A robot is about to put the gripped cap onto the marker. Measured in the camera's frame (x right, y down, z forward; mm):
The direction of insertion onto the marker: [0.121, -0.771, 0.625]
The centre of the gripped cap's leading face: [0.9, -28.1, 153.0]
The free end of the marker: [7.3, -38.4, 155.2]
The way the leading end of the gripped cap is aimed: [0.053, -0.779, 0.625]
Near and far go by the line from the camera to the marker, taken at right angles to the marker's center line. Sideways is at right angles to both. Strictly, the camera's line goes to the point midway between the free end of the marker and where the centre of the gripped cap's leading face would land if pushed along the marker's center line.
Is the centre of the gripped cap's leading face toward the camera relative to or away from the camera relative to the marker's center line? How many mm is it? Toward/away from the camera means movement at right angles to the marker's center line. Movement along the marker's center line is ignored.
Away, 5.4 mm
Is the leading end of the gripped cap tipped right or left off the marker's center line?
Left
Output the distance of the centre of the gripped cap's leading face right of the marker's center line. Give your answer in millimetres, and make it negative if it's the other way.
-4.7
